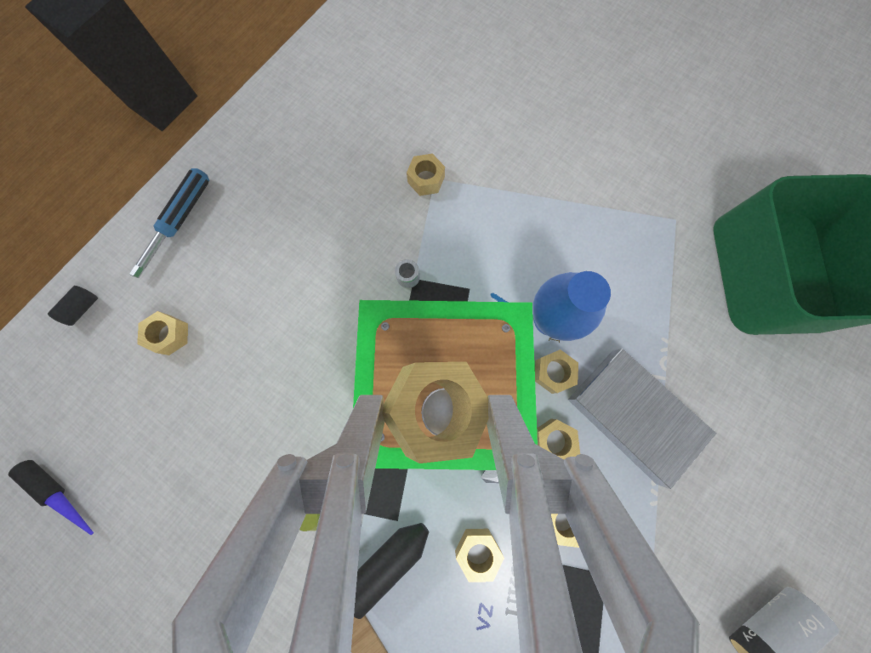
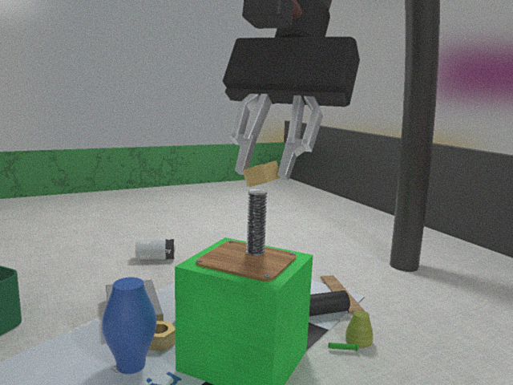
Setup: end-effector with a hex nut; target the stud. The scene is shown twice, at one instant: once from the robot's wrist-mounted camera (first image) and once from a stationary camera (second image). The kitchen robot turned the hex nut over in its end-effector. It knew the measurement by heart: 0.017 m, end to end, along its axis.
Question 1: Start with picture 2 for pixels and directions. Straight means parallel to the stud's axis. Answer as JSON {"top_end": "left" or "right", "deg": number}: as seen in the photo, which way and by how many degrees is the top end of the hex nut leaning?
{"top_end": "left", "deg": 18}
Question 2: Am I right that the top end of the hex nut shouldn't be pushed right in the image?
No
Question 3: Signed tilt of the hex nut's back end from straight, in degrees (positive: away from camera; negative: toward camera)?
+9°
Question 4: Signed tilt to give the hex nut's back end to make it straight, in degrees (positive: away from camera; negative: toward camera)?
-9°
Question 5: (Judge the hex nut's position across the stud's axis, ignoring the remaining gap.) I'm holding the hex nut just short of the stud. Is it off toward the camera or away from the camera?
It's off toward the camera.
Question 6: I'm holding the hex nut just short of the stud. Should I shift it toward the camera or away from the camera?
I should shift it away from the camera.
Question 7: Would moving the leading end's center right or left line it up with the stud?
Left
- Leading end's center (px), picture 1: [427, 409]
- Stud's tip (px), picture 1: [445, 412]
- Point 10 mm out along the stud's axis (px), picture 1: [446, 413]
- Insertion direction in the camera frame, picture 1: [0.00, 0.20, 0.98]
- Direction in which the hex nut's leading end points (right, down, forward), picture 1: [-0.34, 0.18, 0.92]
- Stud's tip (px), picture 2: [257, 191]
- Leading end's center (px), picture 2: [263, 182]
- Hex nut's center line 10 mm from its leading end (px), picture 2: [261, 172]
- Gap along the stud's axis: 10.2 mm
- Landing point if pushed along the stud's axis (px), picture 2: [263, 192]
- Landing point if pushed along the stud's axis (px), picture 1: [428, 408]
